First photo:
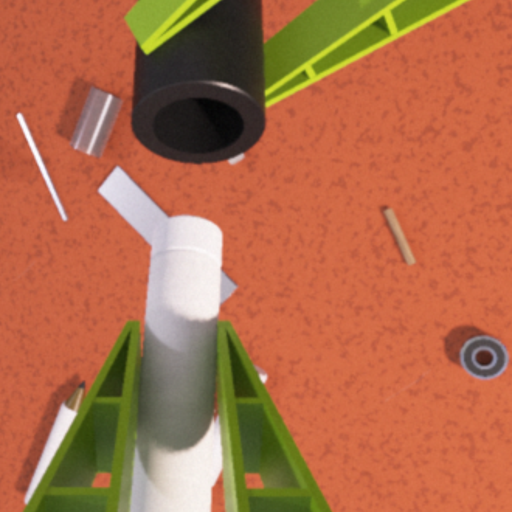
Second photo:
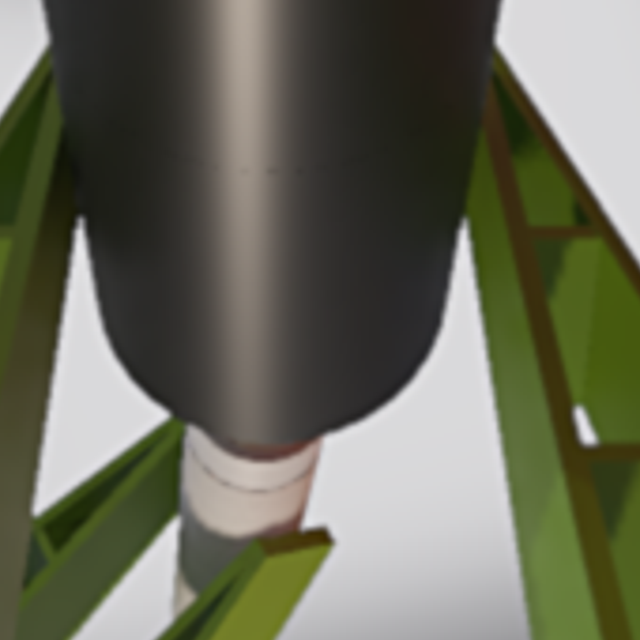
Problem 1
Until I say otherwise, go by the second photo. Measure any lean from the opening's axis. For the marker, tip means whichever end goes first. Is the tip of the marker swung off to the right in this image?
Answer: Yes.

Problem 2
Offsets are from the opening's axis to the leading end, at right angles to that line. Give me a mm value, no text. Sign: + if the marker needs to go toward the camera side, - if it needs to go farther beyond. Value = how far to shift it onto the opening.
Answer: 1.7

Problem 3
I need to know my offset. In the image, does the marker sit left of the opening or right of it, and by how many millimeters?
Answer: Left of it, 1.1 mm
